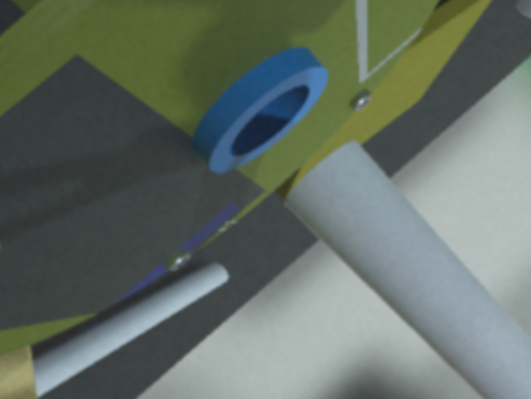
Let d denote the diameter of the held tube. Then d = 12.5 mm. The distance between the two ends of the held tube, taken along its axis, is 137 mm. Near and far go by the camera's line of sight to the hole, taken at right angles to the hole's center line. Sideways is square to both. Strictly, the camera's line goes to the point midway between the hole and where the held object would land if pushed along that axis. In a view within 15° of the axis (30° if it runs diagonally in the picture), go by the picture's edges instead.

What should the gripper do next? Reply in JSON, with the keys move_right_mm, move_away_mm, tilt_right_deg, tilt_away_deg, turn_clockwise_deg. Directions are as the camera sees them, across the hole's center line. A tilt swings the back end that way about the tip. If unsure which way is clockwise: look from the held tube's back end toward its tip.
{"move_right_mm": -0.1, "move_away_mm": 0.0, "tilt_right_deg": 0, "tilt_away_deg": 0, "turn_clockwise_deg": 0}
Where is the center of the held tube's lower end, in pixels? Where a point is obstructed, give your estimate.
(321, 173)
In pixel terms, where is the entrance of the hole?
(271, 121)
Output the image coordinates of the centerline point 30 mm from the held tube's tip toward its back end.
(483, 344)
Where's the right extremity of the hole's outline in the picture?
(309, 87)
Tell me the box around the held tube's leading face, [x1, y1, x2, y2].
[284, 140, 356, 205]
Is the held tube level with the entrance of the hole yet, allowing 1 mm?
no
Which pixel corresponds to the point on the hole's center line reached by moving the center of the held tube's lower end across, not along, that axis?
(320, 173)
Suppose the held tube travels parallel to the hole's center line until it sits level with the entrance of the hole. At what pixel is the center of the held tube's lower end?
(271, 121)
